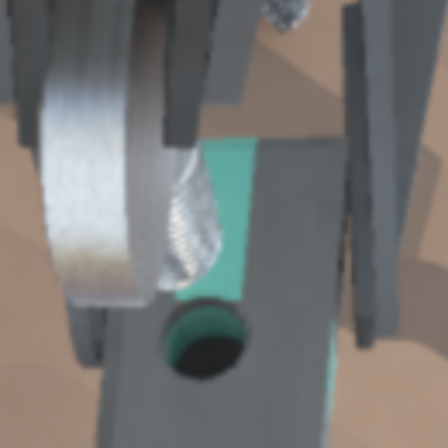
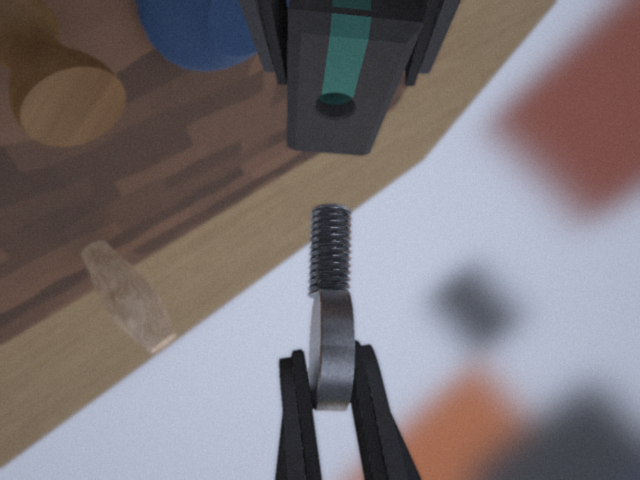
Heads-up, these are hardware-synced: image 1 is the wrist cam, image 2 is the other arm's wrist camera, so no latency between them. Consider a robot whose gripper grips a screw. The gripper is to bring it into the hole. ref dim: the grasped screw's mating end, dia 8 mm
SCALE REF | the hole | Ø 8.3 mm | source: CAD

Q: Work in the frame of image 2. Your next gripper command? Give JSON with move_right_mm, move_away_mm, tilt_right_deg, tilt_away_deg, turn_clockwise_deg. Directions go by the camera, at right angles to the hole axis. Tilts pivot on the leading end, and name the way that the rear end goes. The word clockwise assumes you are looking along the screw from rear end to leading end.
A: {"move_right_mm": 0.0, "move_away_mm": -0.1, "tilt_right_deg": 0, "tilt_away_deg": 0, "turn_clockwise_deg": 0}
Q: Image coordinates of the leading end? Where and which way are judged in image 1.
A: [171, 243]
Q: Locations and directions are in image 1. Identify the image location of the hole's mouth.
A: [202, 336]
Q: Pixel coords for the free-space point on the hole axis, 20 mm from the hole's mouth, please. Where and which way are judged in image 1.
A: [176, 257]
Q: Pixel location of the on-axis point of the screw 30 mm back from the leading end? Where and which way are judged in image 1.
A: [105, 40]
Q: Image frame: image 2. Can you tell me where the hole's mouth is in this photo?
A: [334, 107]
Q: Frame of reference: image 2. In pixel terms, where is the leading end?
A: [331, 210]
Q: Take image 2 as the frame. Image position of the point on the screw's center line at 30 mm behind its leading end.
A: [326, 378]
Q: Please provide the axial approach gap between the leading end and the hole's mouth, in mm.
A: 23 mm
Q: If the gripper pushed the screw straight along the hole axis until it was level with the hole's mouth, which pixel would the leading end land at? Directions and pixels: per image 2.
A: [334, 107]
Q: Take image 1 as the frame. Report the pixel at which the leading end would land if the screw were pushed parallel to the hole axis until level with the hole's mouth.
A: [202, 337]
